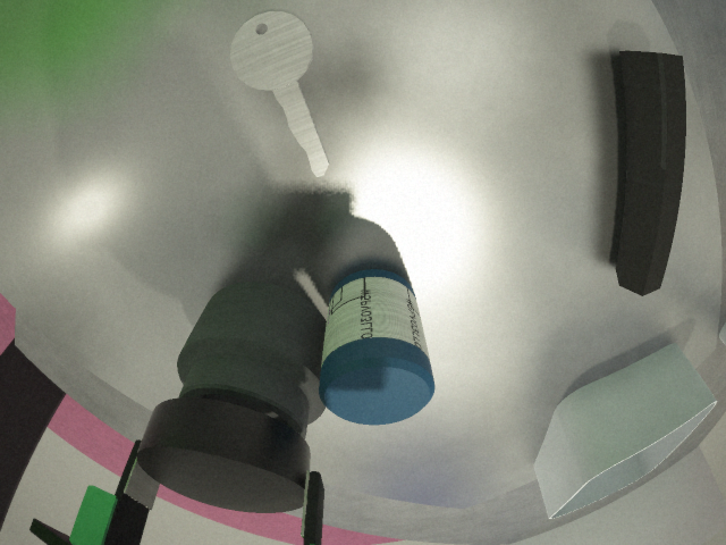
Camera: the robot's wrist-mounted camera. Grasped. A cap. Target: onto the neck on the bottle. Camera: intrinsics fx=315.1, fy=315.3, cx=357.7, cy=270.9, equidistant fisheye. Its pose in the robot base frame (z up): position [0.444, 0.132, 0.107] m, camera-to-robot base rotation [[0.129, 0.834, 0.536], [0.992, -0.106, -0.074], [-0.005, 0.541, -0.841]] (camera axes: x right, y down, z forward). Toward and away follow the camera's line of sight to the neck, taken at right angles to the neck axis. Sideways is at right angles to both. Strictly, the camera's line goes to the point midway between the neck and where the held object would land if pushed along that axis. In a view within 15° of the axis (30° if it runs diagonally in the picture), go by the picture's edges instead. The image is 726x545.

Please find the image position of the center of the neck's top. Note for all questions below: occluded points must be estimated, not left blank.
x=239, y=426
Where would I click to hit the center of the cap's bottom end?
x=229, y=444
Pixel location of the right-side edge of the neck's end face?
x=300, y=443
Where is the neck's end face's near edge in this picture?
x=248, y=395
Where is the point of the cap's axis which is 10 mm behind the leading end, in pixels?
x=224, y=469
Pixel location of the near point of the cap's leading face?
x=239, y=404
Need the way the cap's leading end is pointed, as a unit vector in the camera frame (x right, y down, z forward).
[-0.06, -0.52, 0.85]
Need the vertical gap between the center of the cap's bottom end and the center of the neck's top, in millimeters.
11.9
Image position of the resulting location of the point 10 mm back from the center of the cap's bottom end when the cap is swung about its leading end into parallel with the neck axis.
x=222, y=469
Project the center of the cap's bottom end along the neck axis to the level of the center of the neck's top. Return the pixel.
x=236, y=417
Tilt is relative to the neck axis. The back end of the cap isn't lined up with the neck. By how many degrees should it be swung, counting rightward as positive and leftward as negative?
-3°
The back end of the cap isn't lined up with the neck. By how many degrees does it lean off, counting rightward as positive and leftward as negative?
+3°
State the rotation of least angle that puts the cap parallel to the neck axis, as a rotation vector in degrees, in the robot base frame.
[4, 1, 0]
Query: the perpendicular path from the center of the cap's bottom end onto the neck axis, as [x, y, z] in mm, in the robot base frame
[6.8, -1.8, 0.0]
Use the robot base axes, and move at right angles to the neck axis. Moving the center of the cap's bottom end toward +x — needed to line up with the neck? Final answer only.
Yes
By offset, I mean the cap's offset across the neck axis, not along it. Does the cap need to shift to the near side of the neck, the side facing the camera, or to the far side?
far
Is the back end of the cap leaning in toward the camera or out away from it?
toward
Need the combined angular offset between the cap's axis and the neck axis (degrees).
4
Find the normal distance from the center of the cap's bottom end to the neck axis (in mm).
7.1
